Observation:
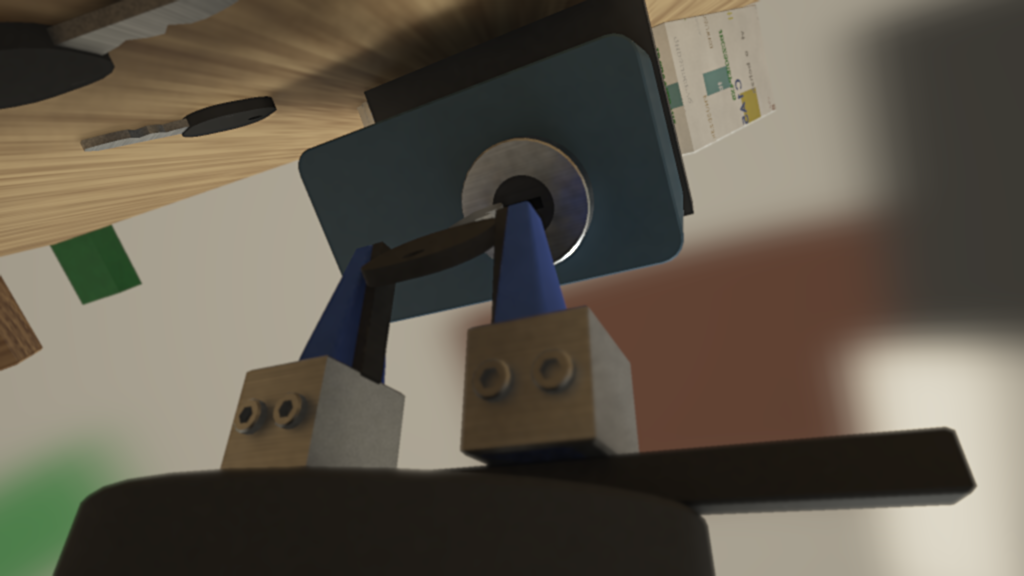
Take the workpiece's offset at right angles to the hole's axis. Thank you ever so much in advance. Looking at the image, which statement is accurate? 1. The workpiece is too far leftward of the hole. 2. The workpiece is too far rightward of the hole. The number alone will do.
1
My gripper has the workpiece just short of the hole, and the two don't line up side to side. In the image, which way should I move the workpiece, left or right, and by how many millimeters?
Right, 5.7 mm
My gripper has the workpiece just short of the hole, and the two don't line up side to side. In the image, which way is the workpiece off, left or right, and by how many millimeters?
Left, 5.7 mm
